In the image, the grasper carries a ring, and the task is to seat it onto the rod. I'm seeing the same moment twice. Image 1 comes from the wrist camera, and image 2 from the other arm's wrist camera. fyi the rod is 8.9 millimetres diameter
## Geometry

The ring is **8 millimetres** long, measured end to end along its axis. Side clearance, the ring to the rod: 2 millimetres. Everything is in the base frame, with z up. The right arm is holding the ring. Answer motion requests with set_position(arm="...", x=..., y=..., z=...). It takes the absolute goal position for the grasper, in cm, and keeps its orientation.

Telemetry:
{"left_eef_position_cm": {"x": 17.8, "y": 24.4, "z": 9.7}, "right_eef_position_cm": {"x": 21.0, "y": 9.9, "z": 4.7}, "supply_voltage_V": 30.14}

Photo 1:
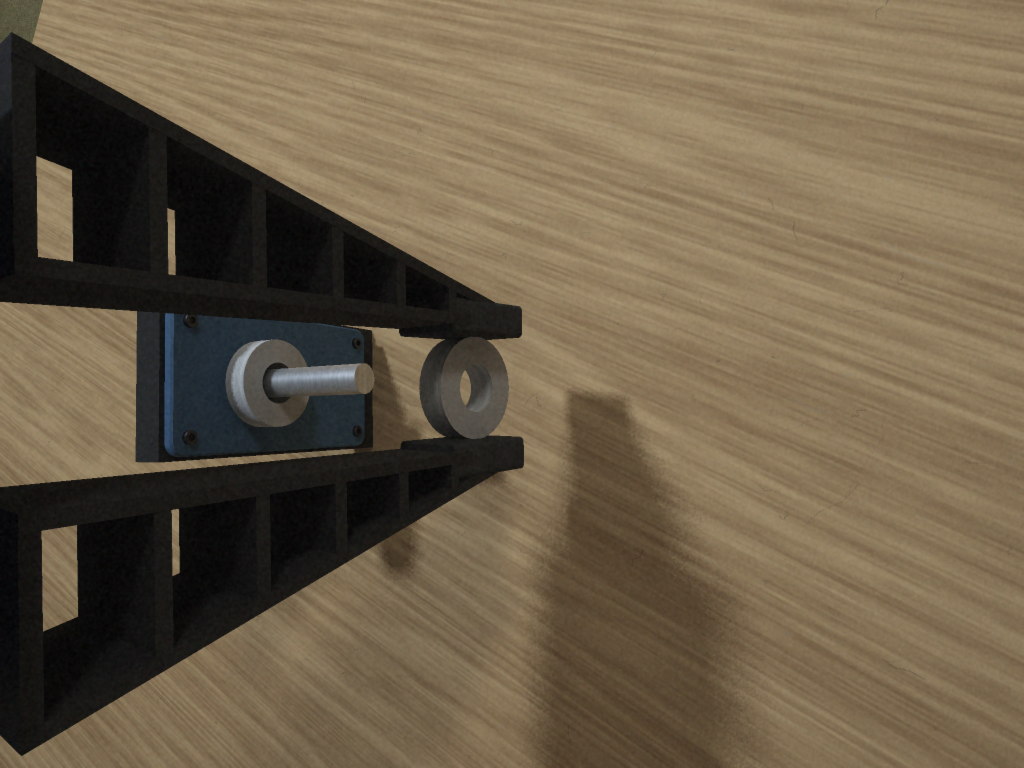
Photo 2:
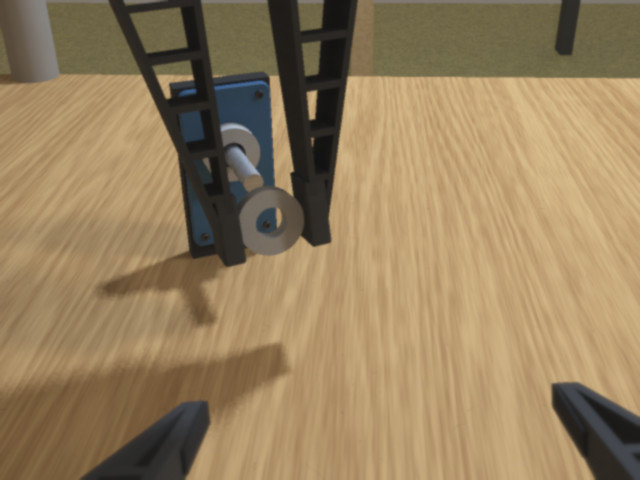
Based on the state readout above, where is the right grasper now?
{"x": 21.0, "y": 9.9, "z": 4.7}
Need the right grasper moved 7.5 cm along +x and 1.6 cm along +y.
set_position(arm="right", x=28.5, y=11.5, z=4.7)
